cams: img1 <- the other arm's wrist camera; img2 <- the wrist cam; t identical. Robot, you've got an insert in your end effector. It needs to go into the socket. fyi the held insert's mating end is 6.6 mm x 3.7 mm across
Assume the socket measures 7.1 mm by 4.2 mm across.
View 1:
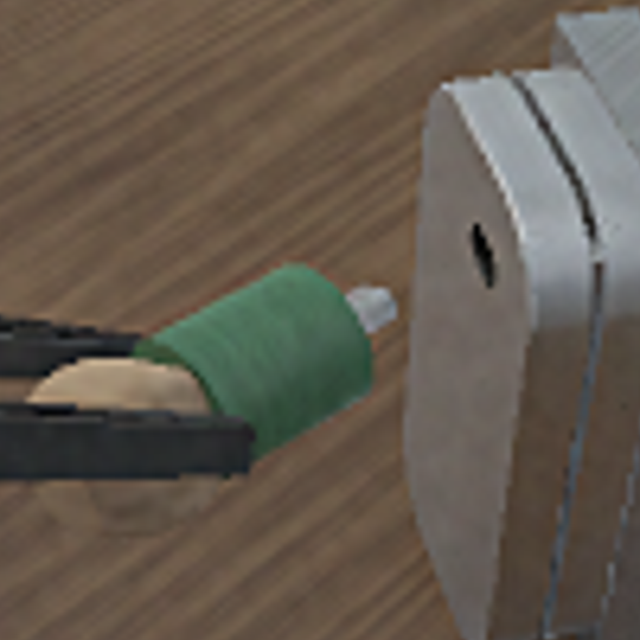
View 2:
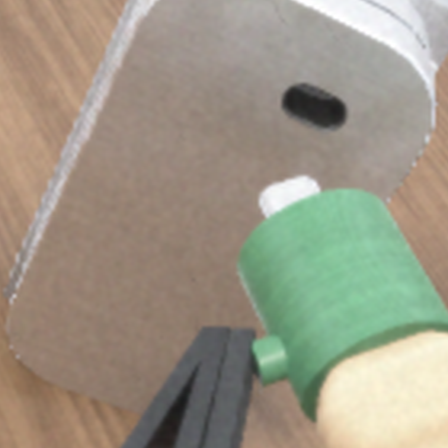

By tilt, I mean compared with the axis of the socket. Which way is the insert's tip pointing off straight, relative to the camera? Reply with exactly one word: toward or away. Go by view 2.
toward
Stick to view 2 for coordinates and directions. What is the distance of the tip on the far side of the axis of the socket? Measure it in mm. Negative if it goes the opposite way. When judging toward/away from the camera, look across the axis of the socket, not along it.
4.1
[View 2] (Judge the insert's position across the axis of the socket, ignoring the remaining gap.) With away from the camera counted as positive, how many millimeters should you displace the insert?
-4.1 mm
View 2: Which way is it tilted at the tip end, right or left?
left
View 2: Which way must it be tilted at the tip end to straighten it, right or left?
right
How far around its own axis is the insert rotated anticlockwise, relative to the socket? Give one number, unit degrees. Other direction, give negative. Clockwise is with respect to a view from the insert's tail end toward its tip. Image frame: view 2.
29.9
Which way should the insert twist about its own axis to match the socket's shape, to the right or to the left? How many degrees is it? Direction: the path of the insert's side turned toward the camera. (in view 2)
Right, 29.9°
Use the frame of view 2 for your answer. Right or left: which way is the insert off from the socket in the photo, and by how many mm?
Left, 2.6 mm
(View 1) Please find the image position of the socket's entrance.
(483,255)
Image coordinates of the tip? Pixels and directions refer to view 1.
(377,302)
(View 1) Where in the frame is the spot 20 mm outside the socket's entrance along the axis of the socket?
(295,284)
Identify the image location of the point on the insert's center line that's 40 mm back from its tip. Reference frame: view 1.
(59,481)
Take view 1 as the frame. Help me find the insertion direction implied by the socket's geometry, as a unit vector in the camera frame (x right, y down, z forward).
[0.95, -0.18, 0.23]
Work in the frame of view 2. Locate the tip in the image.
(286,192)
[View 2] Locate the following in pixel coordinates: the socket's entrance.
(314,108)
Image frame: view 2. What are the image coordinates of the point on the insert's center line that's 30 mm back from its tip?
(402,410)
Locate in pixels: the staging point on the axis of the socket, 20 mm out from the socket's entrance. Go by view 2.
(310,212)
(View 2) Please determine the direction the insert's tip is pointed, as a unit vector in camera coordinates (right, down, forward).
[-0.40, -0.74, 0.54]
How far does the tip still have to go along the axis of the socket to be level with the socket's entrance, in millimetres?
11.0 mm
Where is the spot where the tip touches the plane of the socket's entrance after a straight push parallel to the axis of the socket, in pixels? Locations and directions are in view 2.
(290,137)
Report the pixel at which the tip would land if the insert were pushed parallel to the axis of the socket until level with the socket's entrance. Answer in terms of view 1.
(477,286)
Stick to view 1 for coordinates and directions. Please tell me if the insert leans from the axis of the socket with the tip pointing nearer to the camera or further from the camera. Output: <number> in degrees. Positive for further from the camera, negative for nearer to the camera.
20.1
